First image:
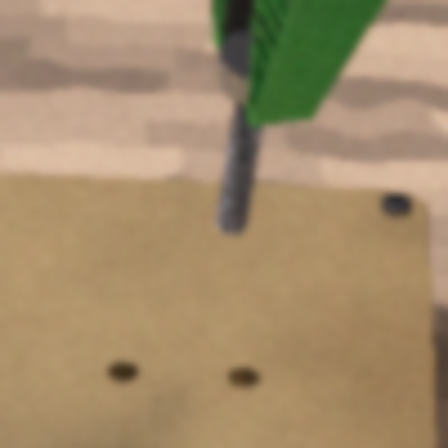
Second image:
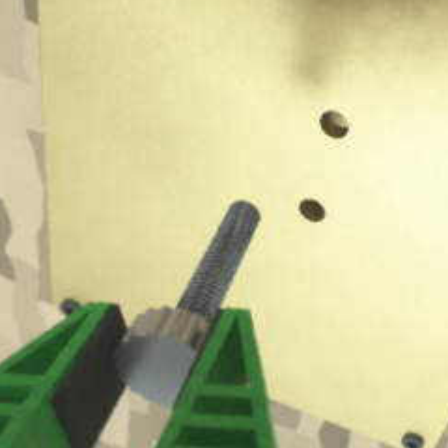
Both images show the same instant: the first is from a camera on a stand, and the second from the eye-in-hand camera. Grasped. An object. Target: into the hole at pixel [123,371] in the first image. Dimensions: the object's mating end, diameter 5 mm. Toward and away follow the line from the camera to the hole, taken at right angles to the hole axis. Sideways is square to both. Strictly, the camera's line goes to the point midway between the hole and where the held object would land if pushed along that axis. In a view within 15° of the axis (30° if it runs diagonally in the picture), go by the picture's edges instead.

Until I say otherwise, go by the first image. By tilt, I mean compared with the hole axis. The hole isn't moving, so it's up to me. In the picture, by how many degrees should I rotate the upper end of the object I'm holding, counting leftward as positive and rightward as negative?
4.3°
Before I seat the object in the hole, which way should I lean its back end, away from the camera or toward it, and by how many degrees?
Away from the camera, by 6.5 degrees.
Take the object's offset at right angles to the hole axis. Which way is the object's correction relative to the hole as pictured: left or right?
Left
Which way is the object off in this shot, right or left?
It's off to the right.
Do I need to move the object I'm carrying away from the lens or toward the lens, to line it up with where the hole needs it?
I need to move it toward the lens.
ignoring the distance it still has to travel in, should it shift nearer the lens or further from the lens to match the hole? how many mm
nearer the lens, 4.8 mm
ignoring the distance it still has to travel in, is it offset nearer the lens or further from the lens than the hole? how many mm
further from the lens, 4.8 mm
